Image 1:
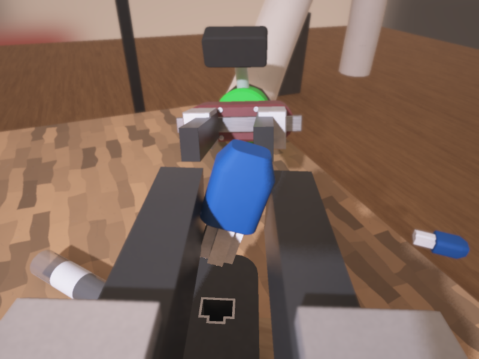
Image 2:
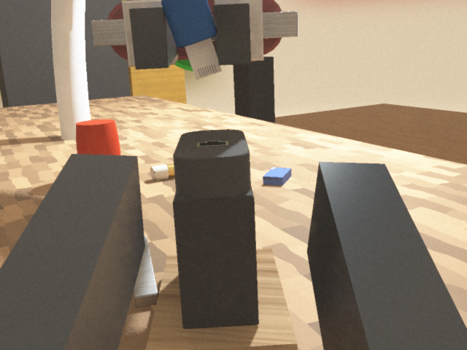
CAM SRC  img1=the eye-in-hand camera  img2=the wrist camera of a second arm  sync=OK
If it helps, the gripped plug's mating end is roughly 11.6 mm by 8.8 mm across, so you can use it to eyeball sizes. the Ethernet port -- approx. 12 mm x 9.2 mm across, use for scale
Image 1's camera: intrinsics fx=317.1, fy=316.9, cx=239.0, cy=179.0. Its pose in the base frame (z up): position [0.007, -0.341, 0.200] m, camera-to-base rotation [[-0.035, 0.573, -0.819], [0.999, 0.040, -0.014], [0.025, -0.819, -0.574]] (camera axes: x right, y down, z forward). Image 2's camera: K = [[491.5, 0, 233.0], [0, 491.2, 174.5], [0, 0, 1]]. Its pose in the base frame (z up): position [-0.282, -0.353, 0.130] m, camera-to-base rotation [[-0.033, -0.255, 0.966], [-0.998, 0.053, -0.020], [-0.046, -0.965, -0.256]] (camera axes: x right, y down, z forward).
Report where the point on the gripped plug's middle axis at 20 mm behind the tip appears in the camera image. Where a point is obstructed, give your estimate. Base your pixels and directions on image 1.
(232, 205)
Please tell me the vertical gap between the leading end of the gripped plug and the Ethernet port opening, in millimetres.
30.8
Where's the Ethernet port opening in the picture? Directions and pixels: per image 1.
(217, 307)
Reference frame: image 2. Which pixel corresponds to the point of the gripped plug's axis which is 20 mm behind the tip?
(193, 28)
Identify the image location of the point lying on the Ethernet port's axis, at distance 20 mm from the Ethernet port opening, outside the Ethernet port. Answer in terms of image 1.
(216, 274)
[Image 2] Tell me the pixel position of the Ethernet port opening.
(212, 143)
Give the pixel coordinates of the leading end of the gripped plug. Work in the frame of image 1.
(215, 254)
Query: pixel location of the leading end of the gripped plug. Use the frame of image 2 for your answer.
(208, 73)
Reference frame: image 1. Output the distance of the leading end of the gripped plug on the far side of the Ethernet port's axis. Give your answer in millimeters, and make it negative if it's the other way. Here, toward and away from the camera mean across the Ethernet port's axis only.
0.0
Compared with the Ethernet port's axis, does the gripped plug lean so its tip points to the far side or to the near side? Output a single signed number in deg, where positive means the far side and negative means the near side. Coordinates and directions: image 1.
-7
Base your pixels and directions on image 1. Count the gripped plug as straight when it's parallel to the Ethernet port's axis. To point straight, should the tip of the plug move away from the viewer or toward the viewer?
away
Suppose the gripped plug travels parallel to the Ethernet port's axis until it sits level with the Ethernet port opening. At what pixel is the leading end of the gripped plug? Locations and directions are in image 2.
(212, 143)
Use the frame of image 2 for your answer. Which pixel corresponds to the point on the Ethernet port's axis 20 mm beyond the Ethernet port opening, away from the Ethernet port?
(210, 99)
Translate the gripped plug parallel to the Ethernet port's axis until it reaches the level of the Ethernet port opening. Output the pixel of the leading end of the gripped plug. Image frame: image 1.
(217, 307)
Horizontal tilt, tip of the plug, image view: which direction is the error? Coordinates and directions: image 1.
Left
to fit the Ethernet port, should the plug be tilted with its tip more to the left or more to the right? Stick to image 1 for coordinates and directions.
right
